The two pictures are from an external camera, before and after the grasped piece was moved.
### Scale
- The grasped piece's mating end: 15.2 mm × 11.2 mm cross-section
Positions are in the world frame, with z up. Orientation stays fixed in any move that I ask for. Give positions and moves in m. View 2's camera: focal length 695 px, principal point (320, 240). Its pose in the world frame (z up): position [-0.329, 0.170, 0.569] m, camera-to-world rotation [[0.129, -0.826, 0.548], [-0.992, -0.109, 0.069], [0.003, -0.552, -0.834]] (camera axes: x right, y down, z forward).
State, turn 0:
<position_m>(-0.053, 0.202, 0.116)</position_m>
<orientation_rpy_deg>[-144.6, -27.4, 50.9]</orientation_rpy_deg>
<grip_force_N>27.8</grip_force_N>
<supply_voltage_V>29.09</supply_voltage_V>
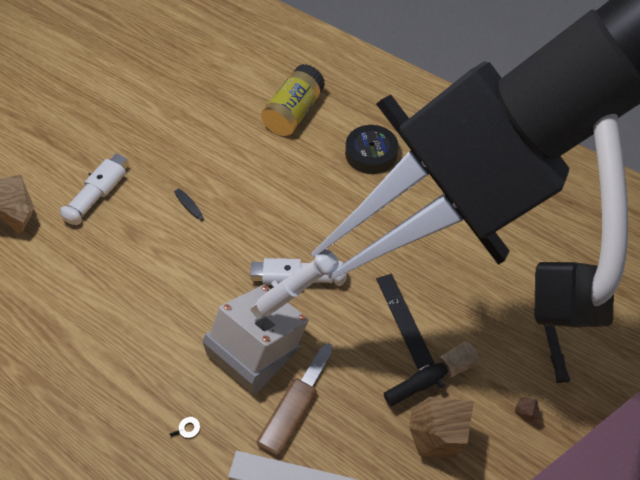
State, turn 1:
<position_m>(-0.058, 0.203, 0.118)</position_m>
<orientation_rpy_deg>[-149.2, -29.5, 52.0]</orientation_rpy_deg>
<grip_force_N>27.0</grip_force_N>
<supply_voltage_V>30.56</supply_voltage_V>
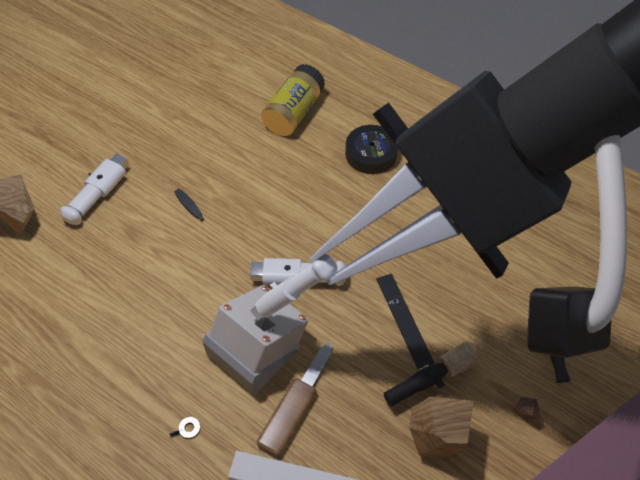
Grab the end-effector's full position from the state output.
(-0.058, 0.203, 0.118)
